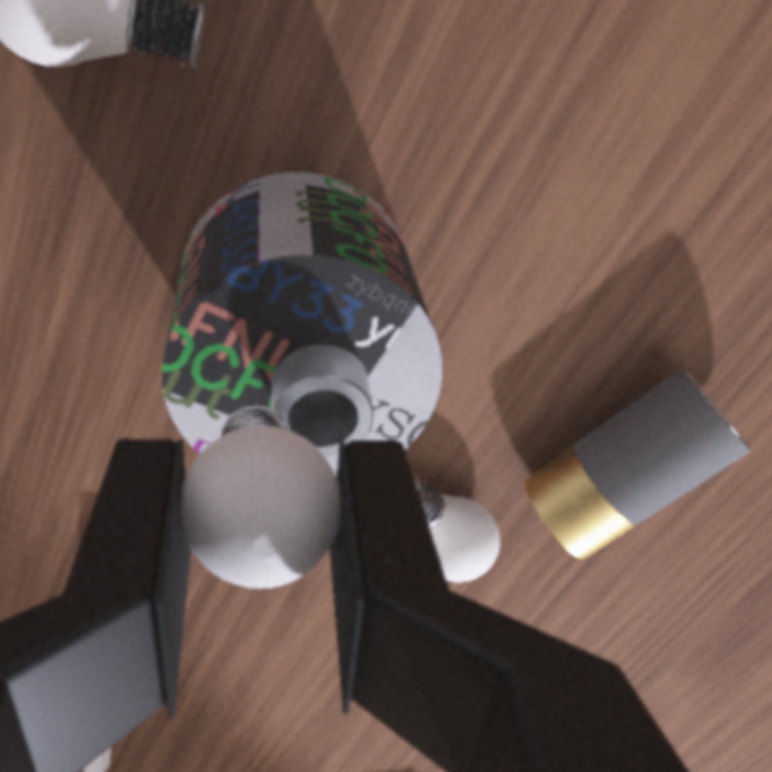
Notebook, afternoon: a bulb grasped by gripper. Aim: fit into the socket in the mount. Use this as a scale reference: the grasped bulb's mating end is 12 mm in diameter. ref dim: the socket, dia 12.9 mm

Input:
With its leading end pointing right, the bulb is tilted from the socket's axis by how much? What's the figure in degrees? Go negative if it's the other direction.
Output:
-4
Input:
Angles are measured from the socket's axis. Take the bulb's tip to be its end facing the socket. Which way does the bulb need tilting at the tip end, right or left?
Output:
Right
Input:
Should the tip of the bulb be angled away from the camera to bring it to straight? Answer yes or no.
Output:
no
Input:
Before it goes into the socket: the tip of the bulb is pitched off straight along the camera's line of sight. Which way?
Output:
Away from the lens
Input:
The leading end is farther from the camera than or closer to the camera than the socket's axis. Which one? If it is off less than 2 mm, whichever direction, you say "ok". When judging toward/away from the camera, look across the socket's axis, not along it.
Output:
ok
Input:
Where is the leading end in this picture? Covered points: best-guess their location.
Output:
(254, 435)
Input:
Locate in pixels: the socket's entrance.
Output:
(323, 419)
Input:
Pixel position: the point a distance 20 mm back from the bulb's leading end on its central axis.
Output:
(259, 486)
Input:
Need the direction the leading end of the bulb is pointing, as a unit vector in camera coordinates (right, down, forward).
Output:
[-0.13, -0.37, 0.92]
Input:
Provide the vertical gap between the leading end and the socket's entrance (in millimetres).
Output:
4
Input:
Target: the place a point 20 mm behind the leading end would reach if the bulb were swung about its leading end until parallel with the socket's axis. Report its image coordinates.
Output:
(253, 513)
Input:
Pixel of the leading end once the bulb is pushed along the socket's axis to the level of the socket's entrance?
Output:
(255, 422)
